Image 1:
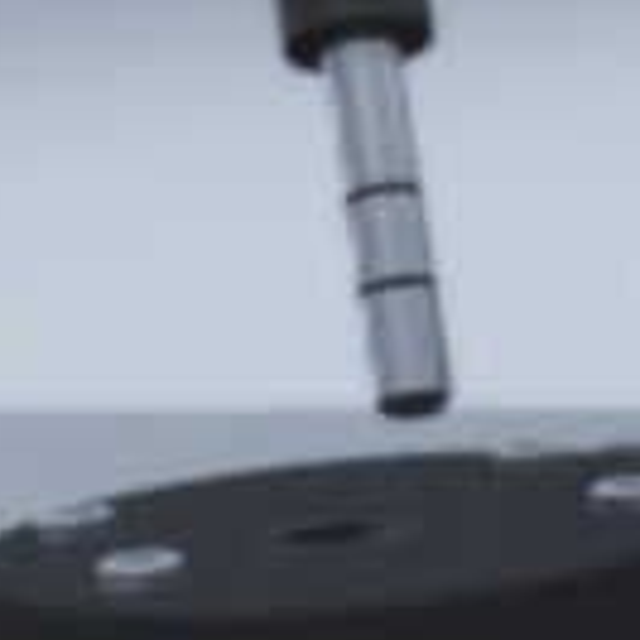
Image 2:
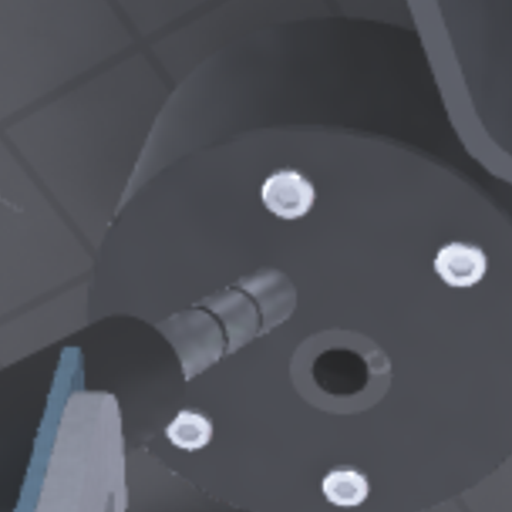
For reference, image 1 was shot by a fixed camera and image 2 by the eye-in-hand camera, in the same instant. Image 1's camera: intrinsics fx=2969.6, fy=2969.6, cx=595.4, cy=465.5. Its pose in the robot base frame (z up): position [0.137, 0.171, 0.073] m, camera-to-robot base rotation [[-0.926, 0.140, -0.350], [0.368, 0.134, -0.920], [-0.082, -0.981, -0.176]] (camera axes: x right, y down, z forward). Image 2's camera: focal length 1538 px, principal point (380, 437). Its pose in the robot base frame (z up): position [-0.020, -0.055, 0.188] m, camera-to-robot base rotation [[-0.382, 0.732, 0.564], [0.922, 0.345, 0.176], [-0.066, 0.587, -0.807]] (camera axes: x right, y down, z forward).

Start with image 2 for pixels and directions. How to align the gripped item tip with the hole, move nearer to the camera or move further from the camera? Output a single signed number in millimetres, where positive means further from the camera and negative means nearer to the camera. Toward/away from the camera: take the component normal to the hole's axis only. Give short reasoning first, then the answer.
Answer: Image 2: tip at (275, 292), hole at (340, 372)
Image 1: tip at (415, 413), hole at (331, 534)
Let g be the gap along the axis, d the offset away from image 2's camera, and s the offset to the right in image 2
s ≈ -9.3 mm
In image 2 it looks -7.7 mm out along the axis: 0.56 g + 0.83 d + 0.04 s = -7.7
In image 1 it looks 8.5 mm out along the axis: 0.98 g - 0.09 d - 0.17 s = 8.5
Solving: g = 5.9 mm, d = -12.8 mm
Answer: +12.8

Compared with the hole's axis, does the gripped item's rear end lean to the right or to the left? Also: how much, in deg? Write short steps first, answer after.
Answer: Tip at (275, 292)
30 mm back along its center line: (130, 375)
If it were straight, that would be at (237, 450)
The difference has a component of 119.0 px to the left
At about 10.39 px/mm, that's 119.0 / 10.39 = 11.5 mm
Its rear end leans asin(11.5 / 30) = 23° that way, so its tip points to the right
Answer: 23 degrees left

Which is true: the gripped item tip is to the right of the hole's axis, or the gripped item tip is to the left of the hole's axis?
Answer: left

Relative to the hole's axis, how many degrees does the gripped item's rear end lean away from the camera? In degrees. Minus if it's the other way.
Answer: -9

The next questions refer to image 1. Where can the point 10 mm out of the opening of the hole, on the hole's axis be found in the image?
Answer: (318, 395)

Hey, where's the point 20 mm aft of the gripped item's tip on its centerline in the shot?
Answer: (377, 165)

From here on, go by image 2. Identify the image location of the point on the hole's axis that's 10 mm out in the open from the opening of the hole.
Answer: (333, 419)

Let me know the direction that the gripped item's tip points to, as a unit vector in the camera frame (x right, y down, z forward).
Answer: [0.41, -0.35, 0.85]

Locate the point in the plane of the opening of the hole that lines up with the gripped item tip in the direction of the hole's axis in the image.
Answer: (281, 266)

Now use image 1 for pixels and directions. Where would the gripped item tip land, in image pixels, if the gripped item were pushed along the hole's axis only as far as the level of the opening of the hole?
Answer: (423, 489)
